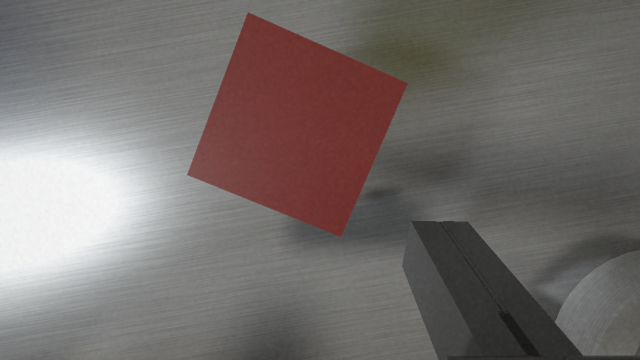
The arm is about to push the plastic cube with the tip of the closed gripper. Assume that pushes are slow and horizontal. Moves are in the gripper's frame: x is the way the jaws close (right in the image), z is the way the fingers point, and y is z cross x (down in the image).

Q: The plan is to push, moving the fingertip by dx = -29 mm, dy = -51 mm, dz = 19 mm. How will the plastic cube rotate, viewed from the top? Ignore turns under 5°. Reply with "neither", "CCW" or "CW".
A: CCW
